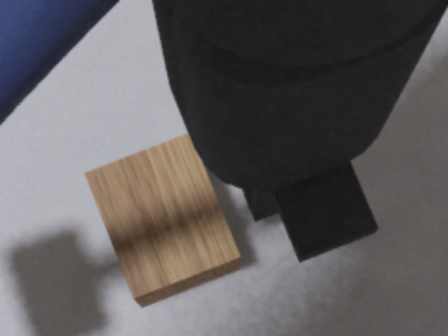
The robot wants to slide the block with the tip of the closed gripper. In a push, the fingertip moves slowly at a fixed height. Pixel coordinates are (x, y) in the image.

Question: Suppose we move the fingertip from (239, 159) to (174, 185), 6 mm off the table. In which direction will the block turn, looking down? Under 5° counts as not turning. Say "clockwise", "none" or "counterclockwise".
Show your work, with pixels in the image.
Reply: In the image, it goes mostly left.
The center of mass is at (165, 223). Projected to the push's height, it's at (167, 227).
The push's line passes above the center of mass.
Pushing left, above the center of mass, turns it counterclockwise.
Answer: counterclockwise
